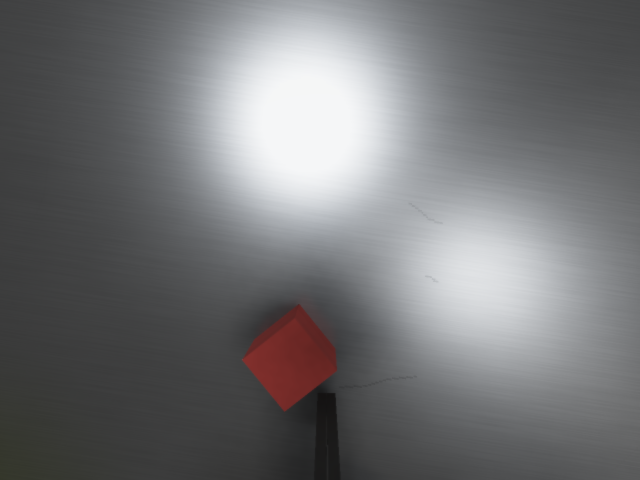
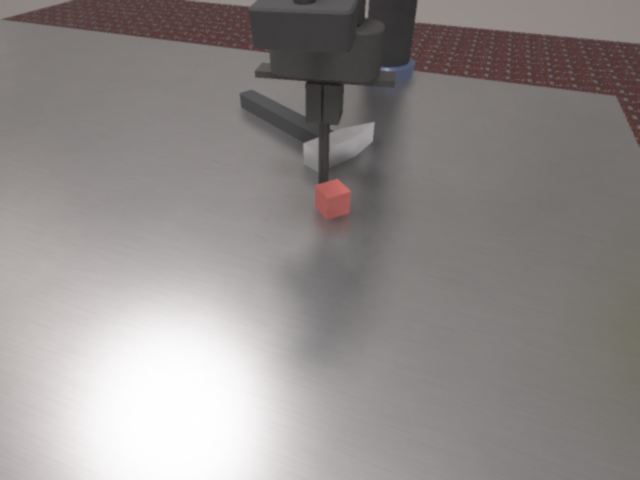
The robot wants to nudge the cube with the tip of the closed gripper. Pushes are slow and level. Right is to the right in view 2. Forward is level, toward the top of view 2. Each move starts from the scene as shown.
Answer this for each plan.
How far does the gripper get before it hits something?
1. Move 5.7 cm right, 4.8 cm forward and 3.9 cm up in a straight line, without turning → All the way
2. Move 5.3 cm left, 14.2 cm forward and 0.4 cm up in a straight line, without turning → About 3.7 cm
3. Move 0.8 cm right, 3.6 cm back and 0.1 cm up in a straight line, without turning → About 0.9 cm
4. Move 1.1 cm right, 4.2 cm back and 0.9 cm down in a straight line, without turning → About 0.9 cm
